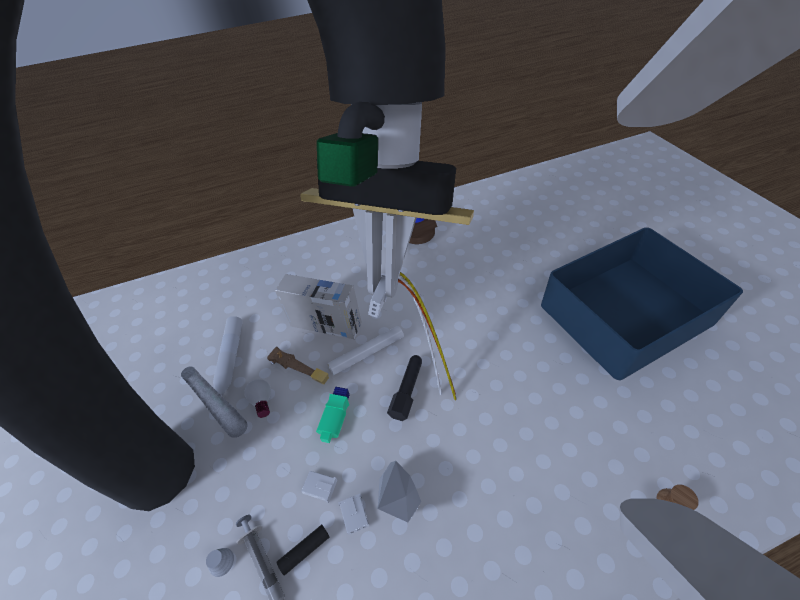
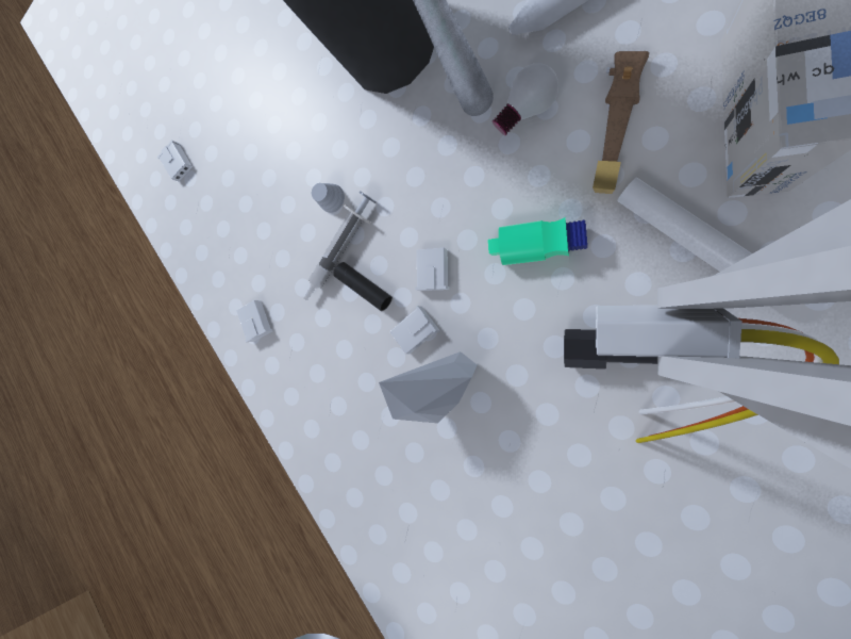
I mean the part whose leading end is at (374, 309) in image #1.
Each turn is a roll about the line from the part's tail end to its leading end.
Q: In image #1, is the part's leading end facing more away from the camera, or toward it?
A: Toward
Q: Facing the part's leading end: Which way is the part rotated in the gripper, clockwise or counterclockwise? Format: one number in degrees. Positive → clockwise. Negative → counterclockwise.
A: 13
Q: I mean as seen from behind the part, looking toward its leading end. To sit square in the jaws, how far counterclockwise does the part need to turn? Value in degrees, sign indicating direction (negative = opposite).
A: -13
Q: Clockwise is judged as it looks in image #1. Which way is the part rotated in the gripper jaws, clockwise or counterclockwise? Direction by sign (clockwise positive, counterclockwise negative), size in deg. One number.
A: 13
